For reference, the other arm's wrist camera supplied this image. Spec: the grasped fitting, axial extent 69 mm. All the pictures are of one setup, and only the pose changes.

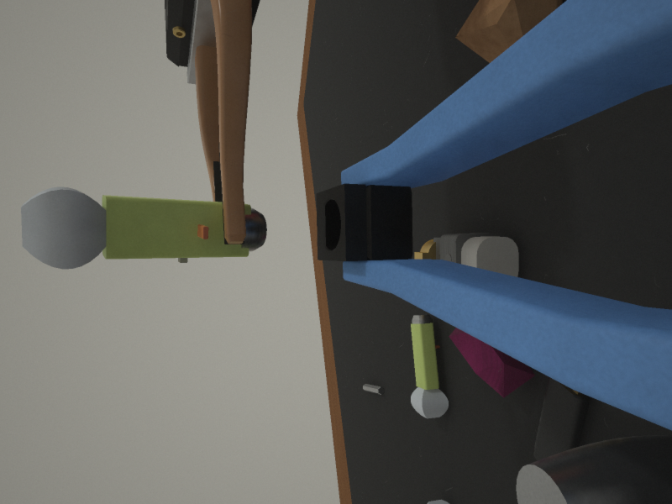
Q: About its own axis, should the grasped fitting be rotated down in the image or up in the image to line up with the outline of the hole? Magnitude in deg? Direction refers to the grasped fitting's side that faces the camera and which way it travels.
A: up, 9.6 degrees

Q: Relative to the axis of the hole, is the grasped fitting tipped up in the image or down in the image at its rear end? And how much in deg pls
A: up, 1.2 degrees

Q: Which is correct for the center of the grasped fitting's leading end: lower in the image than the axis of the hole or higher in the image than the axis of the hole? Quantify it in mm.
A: lower, 1.8 mm

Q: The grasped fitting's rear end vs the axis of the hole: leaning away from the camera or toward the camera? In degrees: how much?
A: toward, 10.8 degrees

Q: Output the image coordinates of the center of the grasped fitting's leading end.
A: (259, 230)

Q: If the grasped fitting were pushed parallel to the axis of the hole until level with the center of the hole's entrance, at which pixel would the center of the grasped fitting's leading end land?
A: (298, 230)

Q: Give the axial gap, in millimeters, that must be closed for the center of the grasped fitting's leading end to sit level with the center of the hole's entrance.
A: 14.9 mm

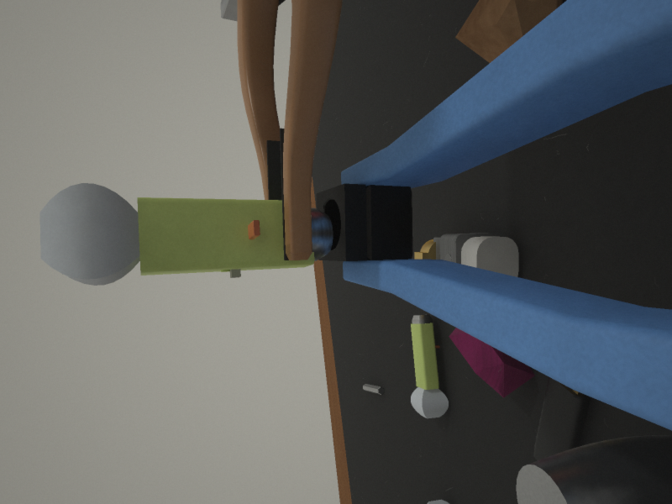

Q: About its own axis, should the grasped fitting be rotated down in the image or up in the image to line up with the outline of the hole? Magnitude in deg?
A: down, 8.1 degrees

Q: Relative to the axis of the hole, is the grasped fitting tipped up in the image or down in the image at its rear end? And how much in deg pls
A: down, 0.6 degrees

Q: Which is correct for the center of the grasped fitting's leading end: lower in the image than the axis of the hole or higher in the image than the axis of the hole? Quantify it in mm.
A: lower, 2.9 mm

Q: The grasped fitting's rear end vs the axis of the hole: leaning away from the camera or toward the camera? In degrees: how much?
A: toward, 0.9 degrees

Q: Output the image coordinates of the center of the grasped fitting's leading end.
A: (324, 234)

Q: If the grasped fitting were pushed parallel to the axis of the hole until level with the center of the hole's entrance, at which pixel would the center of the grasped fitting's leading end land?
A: (337, 234)

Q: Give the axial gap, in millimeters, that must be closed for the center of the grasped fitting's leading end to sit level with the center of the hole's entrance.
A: 4.1 mm

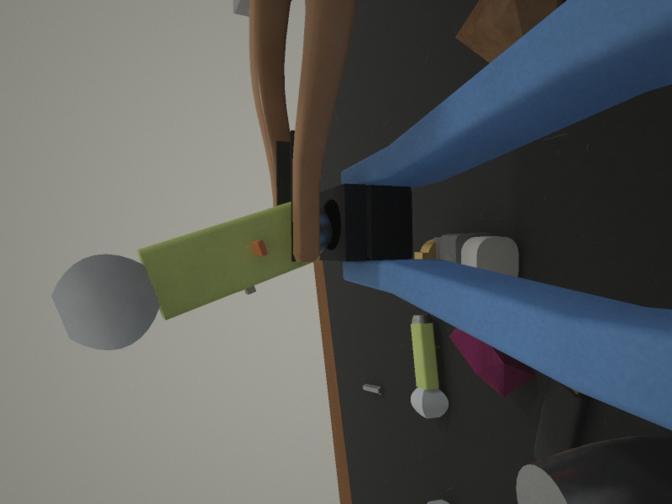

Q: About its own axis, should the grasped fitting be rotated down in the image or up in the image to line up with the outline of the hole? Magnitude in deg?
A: down, 1.5 degrees

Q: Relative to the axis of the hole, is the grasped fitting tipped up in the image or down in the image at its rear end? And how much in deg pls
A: down, 17.6 degrees

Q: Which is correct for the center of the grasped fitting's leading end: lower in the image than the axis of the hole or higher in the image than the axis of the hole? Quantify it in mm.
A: 0.0 mm

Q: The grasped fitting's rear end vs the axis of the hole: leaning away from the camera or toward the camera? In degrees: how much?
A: toward, 5.6 degrees

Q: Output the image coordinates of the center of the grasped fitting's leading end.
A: (321, 224)

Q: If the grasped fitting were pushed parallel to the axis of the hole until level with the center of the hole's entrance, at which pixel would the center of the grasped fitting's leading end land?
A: (334, 225)

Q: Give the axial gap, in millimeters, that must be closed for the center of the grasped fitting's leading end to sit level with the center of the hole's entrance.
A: 4.4 mm

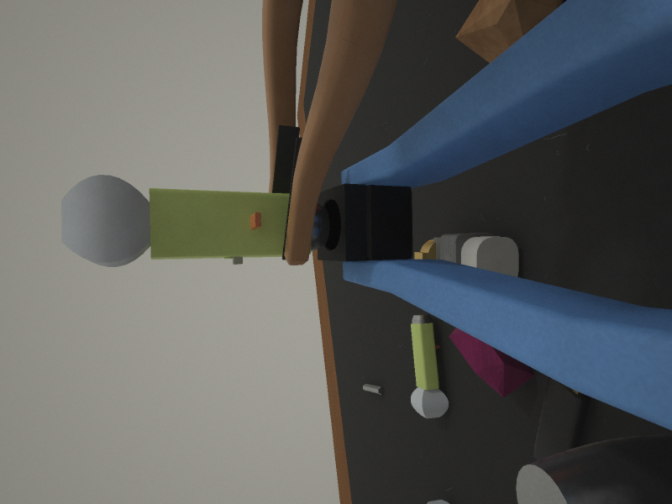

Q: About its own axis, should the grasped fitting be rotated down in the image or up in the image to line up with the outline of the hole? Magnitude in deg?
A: down, 5.1 degrees

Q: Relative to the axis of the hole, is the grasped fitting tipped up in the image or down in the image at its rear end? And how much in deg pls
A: up, 0.3 degrees

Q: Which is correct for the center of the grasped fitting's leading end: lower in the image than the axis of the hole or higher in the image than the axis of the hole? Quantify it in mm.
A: lower, 0.4 mm

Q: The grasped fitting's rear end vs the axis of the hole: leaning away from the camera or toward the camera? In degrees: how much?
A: away, 0.3 degrees

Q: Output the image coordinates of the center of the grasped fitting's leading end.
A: (322, 226)

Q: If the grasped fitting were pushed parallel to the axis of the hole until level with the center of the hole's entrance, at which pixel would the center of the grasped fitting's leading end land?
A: (326, 226)

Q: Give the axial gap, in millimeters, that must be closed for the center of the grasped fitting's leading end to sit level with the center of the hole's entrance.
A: 1.5 mm

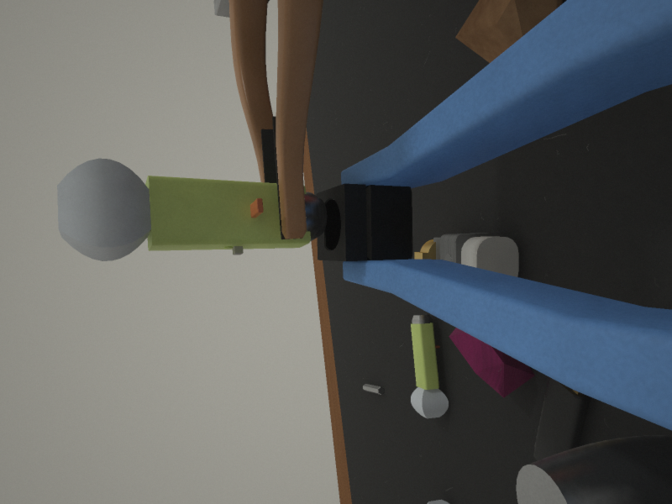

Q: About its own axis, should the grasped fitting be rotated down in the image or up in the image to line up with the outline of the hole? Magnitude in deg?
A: down, 10.4 degrees

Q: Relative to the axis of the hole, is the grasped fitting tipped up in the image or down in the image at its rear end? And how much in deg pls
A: up, 0.3 degrees

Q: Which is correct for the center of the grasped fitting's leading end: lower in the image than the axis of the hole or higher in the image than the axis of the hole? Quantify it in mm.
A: higher, 2.3 mm

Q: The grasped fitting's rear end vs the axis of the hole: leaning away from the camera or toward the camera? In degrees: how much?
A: toward, 5.8 degrees

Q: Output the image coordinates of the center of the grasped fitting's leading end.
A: (317, 217)

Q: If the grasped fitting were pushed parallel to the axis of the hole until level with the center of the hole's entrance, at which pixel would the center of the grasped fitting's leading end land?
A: (324, 217)

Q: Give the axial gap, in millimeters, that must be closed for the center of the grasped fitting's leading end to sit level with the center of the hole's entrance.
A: 2.2 mm

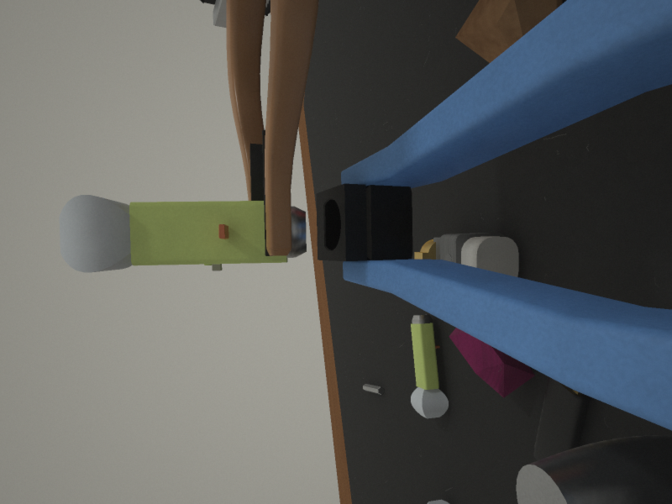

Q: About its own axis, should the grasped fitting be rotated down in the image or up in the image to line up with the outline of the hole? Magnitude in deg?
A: 0.0 degrees

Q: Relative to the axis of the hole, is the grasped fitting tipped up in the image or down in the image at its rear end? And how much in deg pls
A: down, 0.9 degrees

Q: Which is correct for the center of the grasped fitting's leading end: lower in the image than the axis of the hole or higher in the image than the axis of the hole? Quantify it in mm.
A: lower, 2.1 mm

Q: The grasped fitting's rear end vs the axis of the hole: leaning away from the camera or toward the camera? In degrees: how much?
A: away, 19.6 degrees

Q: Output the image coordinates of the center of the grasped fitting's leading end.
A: (306, 231)

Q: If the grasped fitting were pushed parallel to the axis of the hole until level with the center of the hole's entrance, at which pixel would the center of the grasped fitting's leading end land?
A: (330, 231)

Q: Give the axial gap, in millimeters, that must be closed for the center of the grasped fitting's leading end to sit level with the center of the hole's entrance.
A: 7.9 mm

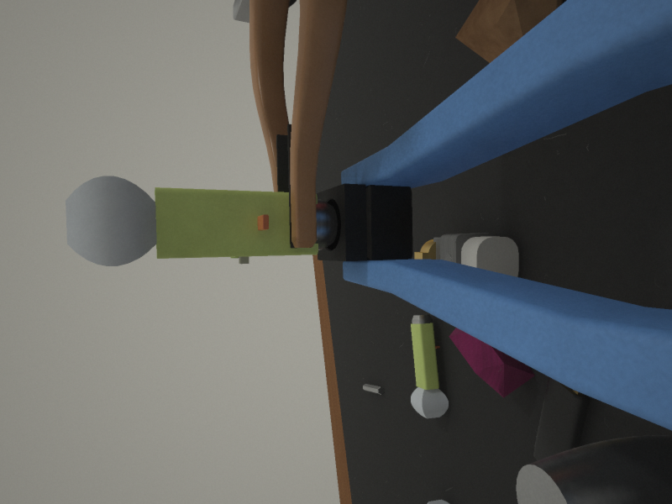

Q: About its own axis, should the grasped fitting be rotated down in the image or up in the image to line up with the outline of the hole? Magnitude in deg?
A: 0.0 degrees

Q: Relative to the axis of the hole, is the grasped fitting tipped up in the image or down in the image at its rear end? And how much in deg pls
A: 0.0 degrees

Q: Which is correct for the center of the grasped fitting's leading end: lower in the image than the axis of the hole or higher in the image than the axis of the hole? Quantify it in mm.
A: 0.0 mm

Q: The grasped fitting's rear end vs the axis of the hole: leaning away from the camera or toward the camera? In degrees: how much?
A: 0.0 degrees

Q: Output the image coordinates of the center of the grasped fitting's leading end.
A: (329, 224)

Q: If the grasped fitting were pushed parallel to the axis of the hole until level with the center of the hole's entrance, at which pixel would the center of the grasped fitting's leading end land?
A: (329, 224)

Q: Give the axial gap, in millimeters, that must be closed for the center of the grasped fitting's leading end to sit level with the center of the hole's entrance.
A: 0.2 mm

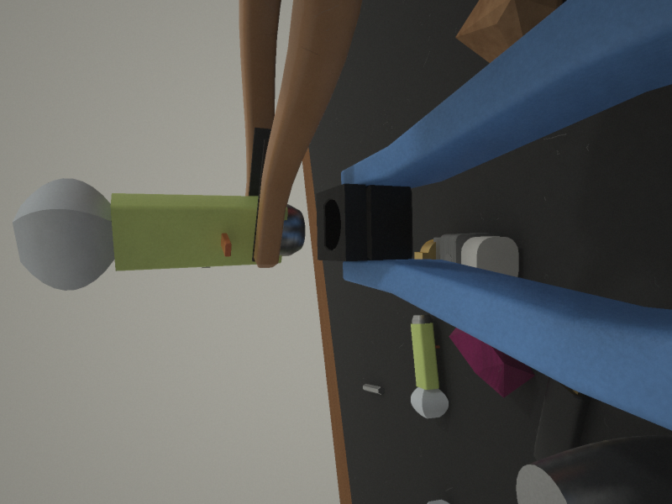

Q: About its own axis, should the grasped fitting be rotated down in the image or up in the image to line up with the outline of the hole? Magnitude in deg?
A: up, 29.2 degrees

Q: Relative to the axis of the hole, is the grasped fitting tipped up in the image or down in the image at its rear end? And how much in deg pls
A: down, 0.7 degrees

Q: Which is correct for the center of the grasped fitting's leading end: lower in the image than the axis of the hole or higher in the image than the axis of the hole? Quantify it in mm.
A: lower, 1.6 mm

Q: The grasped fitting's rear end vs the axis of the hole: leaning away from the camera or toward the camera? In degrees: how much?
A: toward, 1.2 degrees

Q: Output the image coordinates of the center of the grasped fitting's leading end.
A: (298, 230)

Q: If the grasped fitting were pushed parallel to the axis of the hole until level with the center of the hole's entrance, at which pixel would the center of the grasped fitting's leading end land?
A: (328, 230)

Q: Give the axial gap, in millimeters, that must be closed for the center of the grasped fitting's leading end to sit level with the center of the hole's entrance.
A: 10.1 mm
